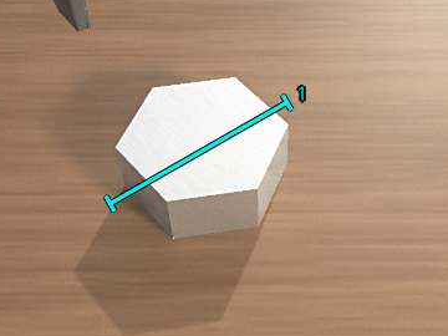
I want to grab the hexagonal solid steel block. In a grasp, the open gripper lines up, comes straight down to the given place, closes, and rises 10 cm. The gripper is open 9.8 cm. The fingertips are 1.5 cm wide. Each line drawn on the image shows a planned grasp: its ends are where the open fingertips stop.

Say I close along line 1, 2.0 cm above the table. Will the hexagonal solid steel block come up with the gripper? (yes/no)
yes
